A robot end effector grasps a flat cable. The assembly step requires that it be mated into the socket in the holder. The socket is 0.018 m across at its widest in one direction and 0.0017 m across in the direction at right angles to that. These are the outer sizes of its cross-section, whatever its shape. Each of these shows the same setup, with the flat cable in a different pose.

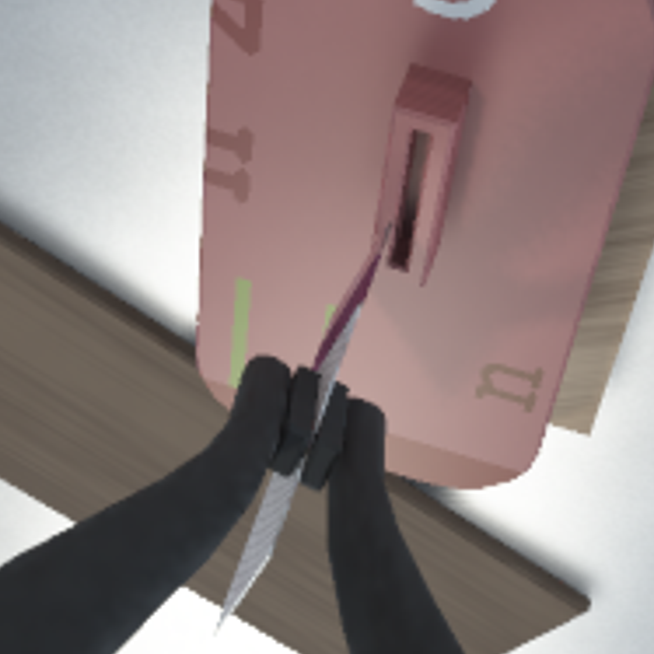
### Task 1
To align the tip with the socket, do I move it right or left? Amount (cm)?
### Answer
Right, 0.18 cm
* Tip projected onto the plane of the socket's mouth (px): x=364, y=261
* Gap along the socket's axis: 0.15 cm

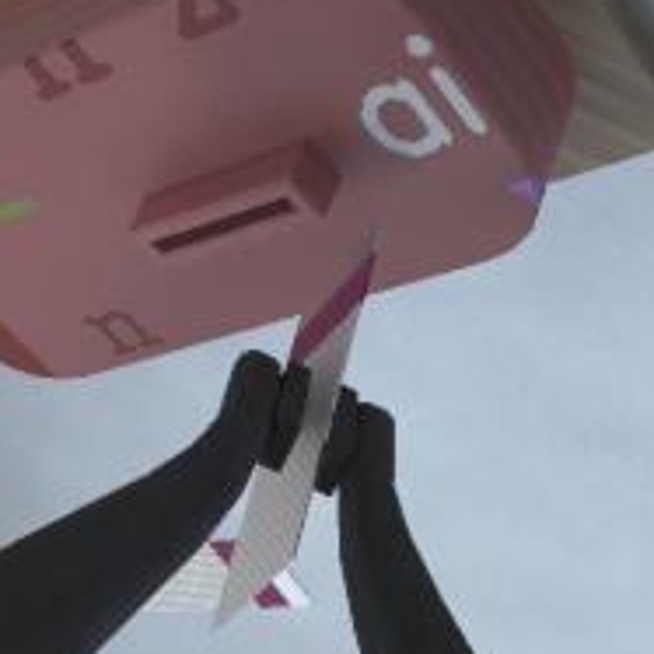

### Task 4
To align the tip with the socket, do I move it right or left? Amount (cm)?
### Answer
Left, 1.21 cm
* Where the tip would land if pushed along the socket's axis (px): x=354, y=236
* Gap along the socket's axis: 0.39 cm

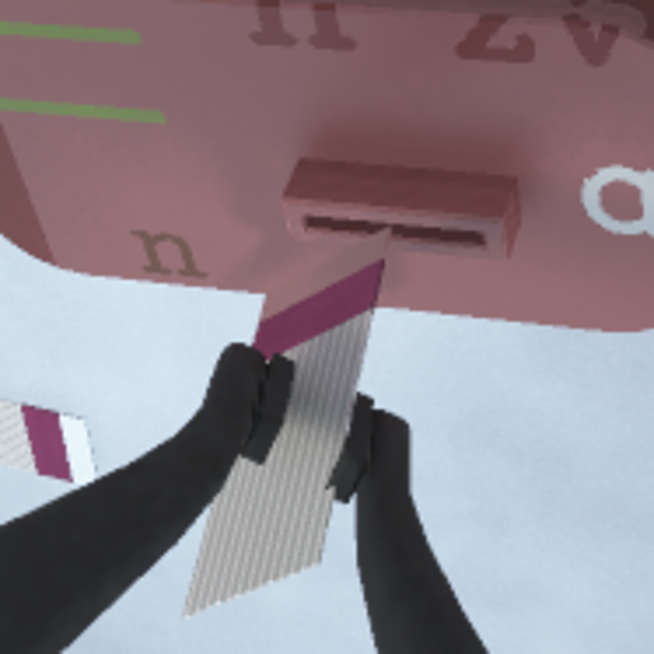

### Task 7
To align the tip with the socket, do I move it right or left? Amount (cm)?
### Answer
Right, 0.48 cm
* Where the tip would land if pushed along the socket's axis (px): x=341, y=226
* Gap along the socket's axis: 0.48 cm

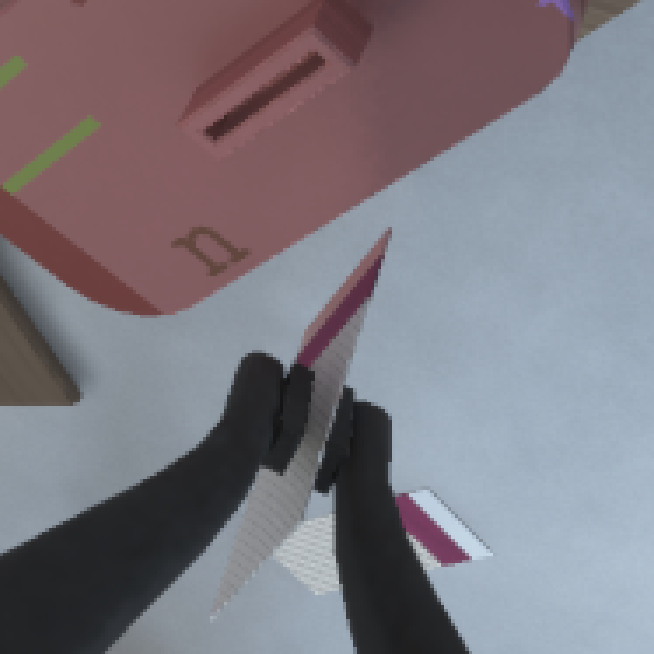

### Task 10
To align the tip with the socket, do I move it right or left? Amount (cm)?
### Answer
Left, 1.45 cm
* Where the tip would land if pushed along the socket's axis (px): x=382, y=194
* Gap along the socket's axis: 1.22 cm

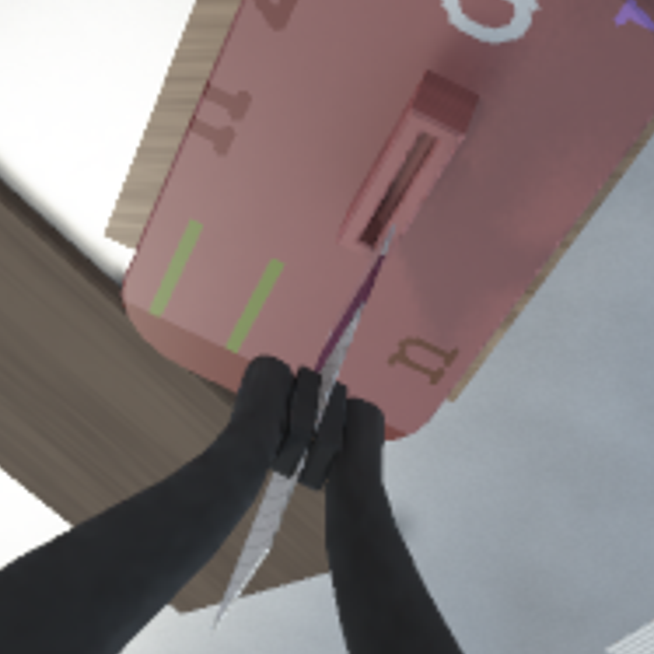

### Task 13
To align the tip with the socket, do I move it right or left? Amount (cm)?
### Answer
0.00 cm
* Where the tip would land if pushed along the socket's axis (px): x=396, y=193
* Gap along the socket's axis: 1.15 cm

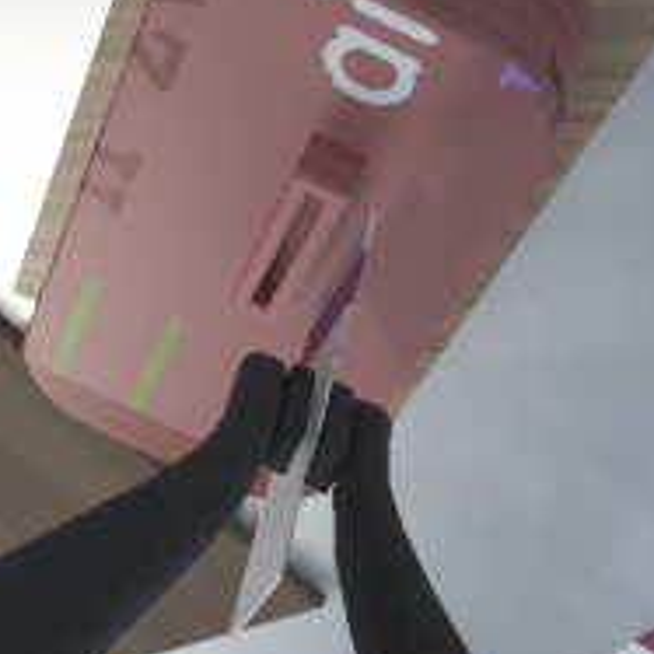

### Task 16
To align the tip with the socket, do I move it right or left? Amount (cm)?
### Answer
Left, 0.55 cm
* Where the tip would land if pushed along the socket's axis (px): x=354, y=238
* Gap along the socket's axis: 0.30 cm

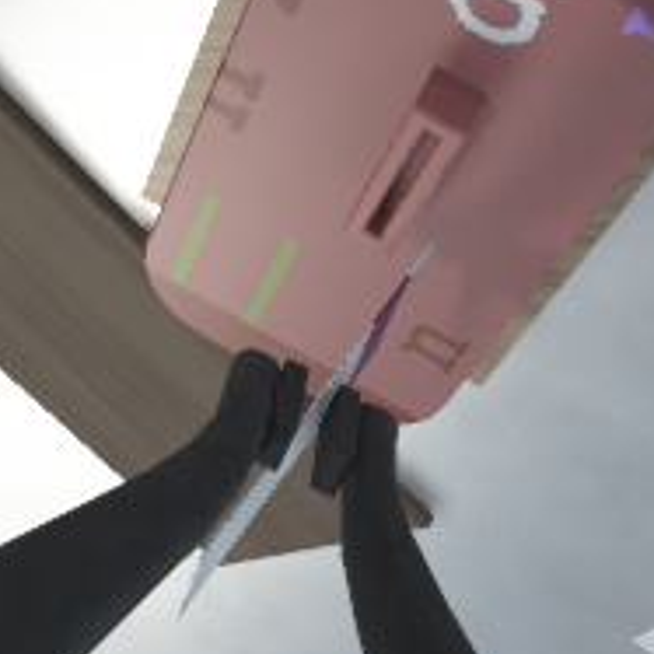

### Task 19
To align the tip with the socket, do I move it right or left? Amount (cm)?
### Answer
Left, 0.54 cm
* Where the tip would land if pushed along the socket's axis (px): x=452, y=206
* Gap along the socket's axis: 1.09 cm

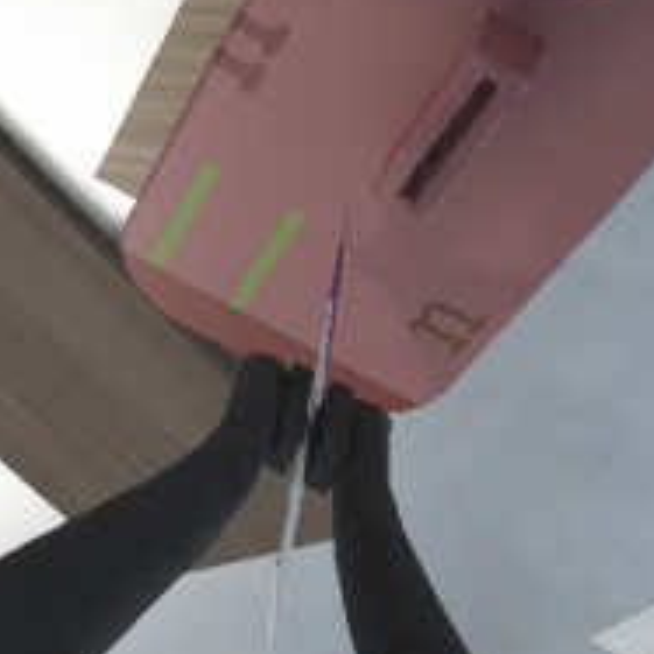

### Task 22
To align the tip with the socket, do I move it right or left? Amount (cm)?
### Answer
Right, 0.48 cm
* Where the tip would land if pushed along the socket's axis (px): x=359, y=222
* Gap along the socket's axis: 0.56 cm
